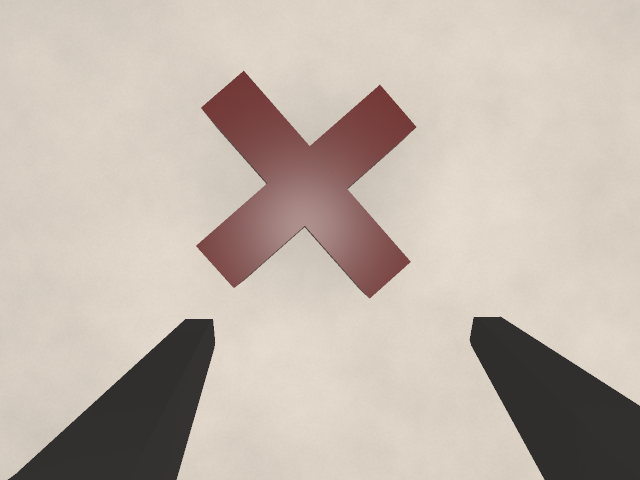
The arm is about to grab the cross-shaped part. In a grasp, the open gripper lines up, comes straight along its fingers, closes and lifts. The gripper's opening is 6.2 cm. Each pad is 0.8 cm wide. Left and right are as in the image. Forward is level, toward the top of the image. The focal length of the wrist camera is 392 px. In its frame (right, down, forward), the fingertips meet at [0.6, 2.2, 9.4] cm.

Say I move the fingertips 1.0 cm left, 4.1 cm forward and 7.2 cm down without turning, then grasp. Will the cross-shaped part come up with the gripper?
Yes.
